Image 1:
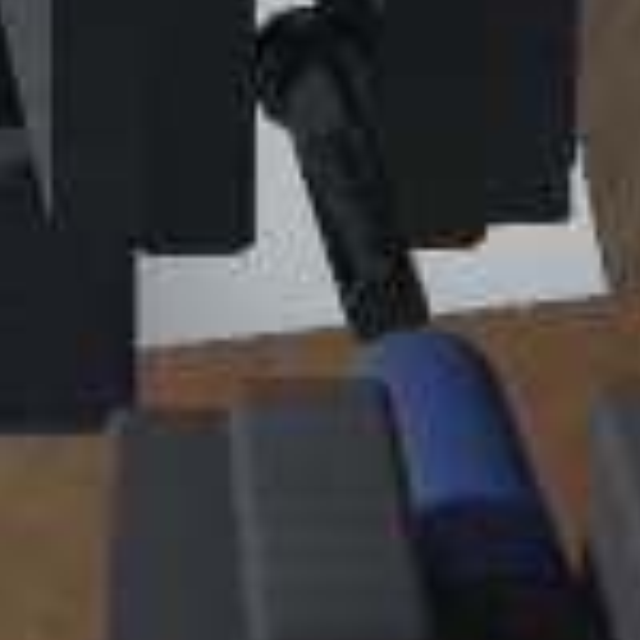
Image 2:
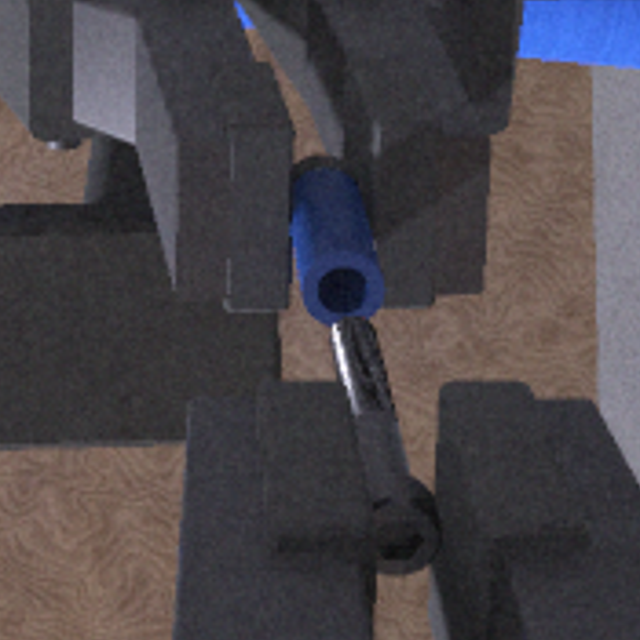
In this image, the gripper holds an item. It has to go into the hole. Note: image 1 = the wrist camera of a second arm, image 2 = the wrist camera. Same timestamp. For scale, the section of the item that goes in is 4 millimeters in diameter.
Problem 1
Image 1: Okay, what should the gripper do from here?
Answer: It's lined up and straight, so slide it straight in.
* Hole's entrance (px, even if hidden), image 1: [419, 405]
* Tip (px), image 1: [387, 311]
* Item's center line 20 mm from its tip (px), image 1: [328, 133]
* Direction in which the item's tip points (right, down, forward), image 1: [0.05, 0.22, -0.98]
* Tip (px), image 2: [353, 336]
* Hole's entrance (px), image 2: [343, 290]
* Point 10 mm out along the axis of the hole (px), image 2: [354, 342]
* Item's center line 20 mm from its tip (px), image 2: [380, 460]
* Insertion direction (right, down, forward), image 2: [-0.01, -0.25, 0.97]
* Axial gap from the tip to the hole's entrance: 8.9 mm
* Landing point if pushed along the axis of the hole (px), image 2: [343, 290]
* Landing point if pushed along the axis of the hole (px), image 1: [419, 405]
